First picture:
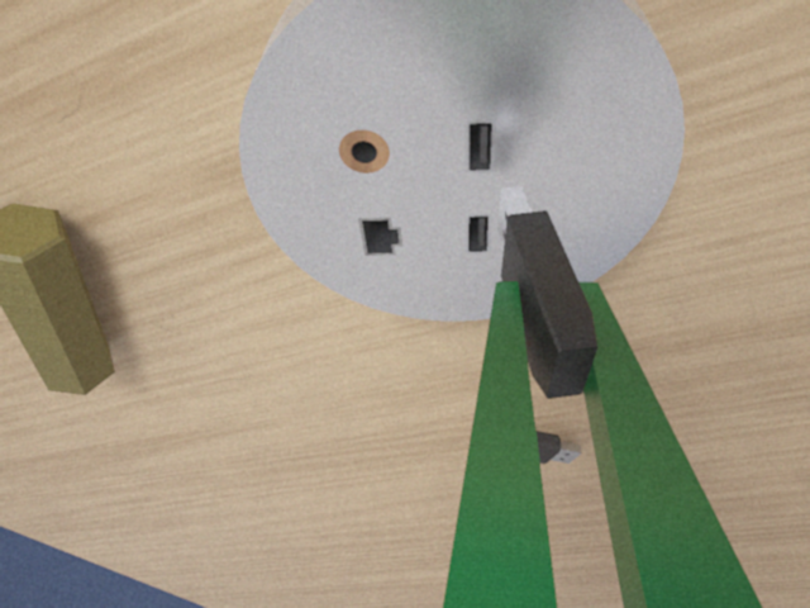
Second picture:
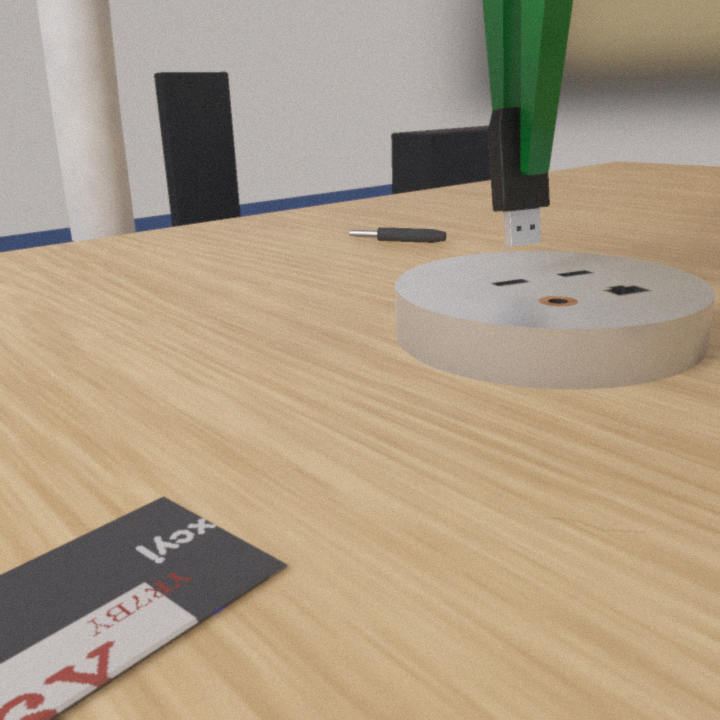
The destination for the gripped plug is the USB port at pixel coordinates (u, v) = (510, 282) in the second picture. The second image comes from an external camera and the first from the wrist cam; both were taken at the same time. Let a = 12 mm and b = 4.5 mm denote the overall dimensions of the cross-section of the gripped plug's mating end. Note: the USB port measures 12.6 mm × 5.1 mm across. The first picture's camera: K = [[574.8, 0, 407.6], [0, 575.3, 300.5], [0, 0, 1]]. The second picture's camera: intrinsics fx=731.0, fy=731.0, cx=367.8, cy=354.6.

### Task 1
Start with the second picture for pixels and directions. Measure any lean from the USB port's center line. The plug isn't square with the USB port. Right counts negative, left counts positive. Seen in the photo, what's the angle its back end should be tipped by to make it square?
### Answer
-5.4°

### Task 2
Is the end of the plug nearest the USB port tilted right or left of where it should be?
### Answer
right

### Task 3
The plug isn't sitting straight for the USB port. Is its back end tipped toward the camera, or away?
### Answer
Away

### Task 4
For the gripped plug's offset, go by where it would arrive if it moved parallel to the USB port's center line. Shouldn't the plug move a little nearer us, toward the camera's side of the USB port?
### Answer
Yes

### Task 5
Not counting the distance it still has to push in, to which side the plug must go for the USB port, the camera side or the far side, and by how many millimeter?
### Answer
To the camera side, 10 mm.

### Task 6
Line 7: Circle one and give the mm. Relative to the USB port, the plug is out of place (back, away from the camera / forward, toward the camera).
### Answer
Back, away from the camera, 10 mm

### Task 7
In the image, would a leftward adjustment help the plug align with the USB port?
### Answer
Yes

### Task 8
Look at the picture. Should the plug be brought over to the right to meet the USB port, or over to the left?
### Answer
left

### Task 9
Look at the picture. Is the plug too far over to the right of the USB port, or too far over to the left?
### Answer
right
